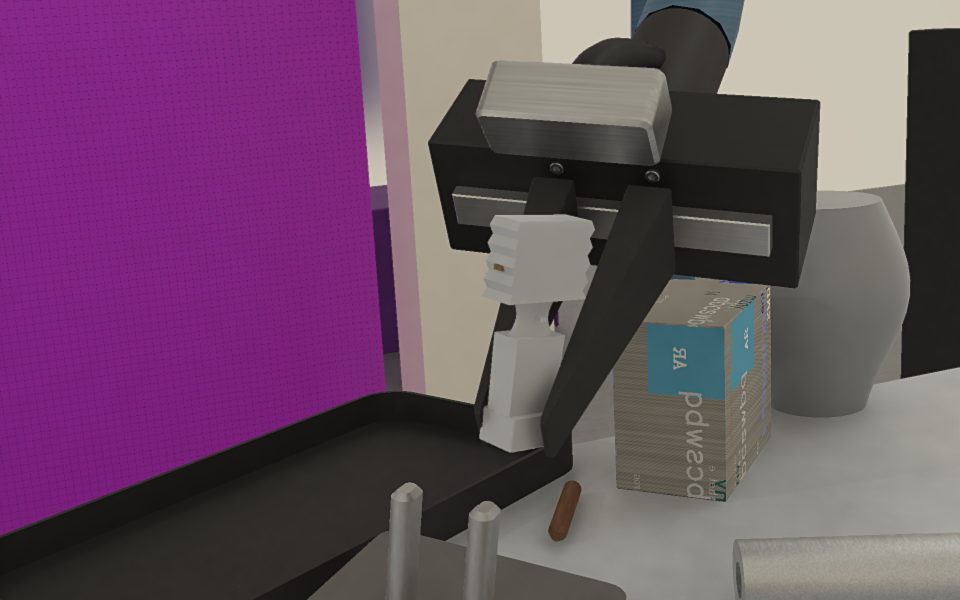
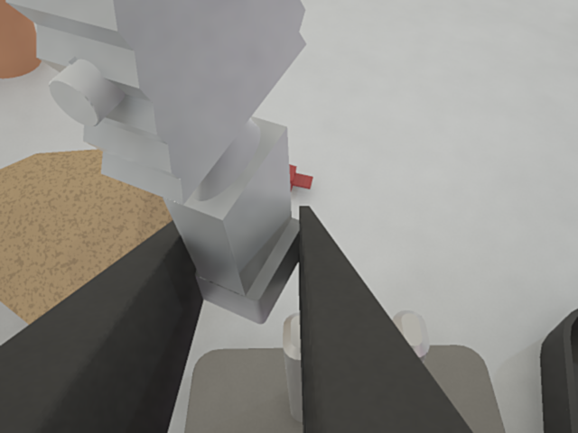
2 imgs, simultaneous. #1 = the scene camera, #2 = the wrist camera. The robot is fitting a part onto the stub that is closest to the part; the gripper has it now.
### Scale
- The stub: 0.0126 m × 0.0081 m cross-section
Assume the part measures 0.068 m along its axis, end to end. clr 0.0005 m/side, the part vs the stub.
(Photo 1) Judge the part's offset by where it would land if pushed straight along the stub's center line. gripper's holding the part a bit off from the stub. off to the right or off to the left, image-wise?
to the right

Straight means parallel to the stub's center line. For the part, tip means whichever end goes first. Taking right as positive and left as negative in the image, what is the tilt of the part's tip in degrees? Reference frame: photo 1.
-2°

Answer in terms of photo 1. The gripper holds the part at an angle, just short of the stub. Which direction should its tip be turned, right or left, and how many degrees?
Right, 2 degrees

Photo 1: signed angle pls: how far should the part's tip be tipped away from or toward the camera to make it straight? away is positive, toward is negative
+4°

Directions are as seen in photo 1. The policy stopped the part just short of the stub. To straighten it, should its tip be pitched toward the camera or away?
Its tip should be pitched away from the camera.

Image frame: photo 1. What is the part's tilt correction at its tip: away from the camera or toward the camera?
The tip needs 4° away from the camera.

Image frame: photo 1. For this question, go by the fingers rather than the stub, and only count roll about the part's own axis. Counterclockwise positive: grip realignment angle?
+26°

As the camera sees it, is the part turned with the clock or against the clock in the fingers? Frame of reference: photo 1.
with

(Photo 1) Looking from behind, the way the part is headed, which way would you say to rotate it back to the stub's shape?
Counterclockwise.

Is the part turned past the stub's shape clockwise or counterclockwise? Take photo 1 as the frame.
clockwise

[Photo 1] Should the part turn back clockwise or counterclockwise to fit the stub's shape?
counterclockwise

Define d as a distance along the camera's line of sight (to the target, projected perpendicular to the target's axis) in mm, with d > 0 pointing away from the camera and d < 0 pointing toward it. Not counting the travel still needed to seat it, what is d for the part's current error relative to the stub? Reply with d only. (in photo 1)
-3

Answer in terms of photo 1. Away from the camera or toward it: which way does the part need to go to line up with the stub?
away
